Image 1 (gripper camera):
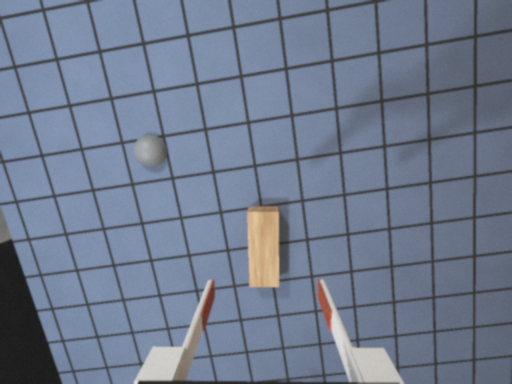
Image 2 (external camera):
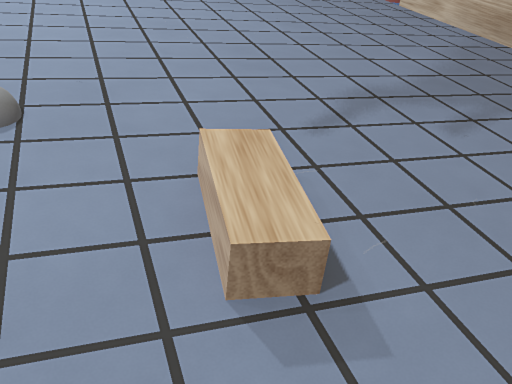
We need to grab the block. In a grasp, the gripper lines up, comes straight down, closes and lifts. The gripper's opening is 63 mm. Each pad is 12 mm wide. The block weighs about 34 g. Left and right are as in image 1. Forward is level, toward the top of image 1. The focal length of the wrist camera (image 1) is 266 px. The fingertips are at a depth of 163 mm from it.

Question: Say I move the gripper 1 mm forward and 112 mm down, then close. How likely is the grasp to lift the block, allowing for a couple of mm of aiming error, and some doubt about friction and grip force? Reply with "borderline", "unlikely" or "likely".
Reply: borderline
